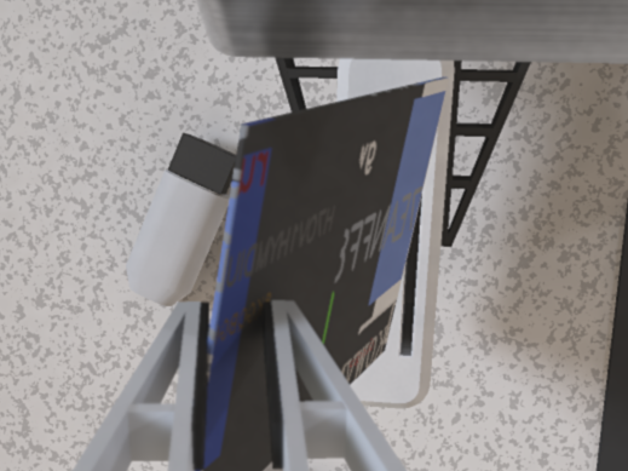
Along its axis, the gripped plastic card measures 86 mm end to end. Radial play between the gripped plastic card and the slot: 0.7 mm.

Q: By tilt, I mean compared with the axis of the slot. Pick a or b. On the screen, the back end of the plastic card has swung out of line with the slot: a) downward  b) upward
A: b

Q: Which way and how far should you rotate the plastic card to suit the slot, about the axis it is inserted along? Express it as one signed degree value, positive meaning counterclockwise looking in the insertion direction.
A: +9°

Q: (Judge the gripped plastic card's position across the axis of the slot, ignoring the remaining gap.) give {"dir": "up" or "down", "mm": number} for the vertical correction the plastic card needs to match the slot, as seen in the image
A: {"dir": "down", "mm": 3.3}

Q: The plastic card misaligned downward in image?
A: No

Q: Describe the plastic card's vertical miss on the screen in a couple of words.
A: Too far up

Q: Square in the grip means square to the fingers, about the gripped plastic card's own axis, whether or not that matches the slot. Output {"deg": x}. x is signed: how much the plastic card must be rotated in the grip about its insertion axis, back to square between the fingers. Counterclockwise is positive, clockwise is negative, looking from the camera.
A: {"deg": 11}

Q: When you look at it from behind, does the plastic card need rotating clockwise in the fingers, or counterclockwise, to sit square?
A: counterclockwise

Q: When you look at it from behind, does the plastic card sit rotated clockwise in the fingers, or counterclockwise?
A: clockwise

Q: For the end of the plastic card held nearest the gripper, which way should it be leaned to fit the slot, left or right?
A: right
